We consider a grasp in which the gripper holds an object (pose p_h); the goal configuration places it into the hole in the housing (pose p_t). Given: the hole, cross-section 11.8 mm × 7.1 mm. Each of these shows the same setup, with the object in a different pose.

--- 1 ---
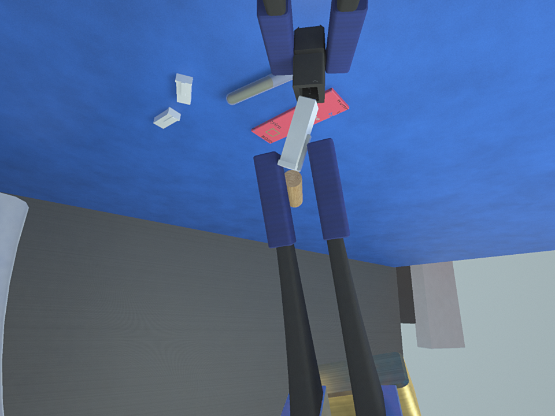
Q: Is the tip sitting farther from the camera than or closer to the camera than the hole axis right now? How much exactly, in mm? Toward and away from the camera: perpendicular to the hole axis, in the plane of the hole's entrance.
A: 0 mm
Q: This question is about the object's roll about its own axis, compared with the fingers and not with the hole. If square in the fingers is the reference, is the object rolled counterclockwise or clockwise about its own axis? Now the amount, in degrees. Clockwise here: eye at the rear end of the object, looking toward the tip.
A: clockwise, 2 deg
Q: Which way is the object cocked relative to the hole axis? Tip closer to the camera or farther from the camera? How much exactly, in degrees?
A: closer, 10 deg
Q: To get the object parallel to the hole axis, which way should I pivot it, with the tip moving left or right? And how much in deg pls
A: left, 16 deg
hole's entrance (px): (309, 94)
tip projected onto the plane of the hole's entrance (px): (309, 94)
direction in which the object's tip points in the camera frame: [0.29, -0.95, -0.13]

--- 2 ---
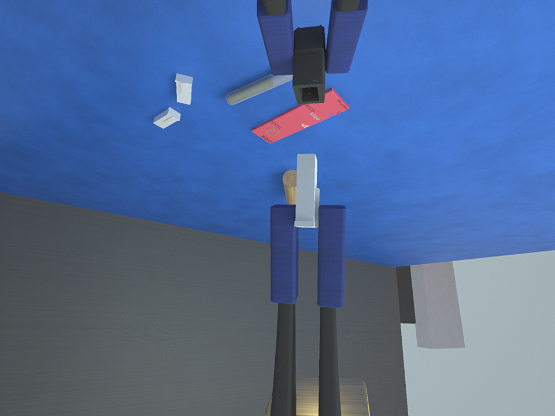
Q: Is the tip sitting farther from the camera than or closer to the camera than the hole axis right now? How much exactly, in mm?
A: 0 mm
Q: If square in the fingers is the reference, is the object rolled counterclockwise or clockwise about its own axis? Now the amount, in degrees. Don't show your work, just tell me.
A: 0 deg
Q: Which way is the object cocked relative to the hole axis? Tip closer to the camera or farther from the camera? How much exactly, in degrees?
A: 0 deg
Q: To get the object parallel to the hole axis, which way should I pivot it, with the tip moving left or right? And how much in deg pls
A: 0 deg
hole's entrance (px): (309, 94)
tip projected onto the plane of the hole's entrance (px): (309, 94)
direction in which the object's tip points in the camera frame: [0.03, -1.00, 0.07]

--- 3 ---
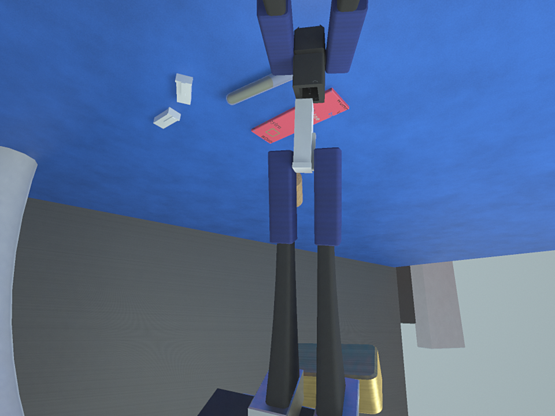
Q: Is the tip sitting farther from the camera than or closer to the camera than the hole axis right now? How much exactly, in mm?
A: farther, 3 mm
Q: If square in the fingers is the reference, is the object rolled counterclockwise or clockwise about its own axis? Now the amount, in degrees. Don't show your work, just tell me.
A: clockwise, 8 deg
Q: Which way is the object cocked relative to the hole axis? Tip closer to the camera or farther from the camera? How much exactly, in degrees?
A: closer, 2 deg
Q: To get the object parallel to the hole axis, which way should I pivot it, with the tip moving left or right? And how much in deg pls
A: 0 deg
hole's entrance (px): (309, 94)
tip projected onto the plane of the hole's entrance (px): (305, 98)
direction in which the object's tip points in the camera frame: [0.03, -1.00, 0.03]

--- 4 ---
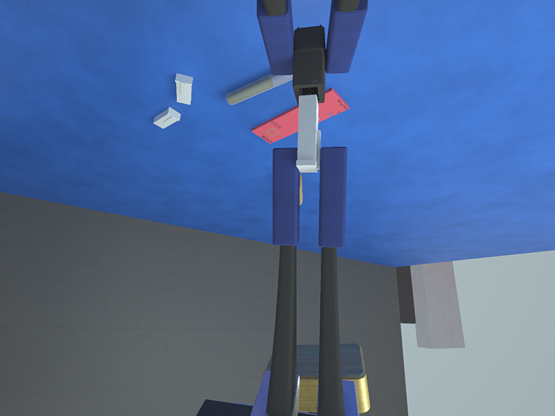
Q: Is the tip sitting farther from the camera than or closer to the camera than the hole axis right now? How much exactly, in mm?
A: 0 mm
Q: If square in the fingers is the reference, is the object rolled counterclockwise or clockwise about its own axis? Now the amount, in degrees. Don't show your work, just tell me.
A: counterclockwise, 2 deg
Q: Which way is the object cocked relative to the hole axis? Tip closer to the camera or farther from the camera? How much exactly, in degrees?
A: 0 deg
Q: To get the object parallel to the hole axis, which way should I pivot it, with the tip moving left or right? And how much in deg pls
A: 0 deg
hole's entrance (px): (309, 94)
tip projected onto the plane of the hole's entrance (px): (309, 94)
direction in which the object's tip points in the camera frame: [0.03, -1.00, 0.07]

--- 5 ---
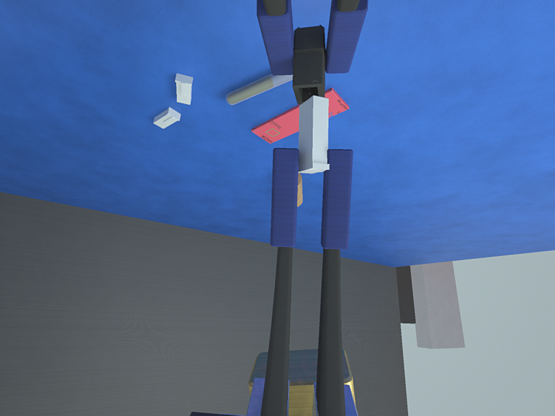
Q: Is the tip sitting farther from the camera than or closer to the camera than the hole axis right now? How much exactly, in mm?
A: closer, 1 mm
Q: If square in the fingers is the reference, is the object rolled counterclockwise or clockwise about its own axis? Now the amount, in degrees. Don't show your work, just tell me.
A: clockwise, 27 deg
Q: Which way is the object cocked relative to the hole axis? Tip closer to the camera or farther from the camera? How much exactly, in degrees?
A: closer, 3 deg
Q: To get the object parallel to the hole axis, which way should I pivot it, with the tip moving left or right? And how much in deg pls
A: right, 1 deg
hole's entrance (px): (309, 94)
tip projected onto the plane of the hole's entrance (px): (313, 93)
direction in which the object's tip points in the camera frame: [0.02, -1.00, 0.01]
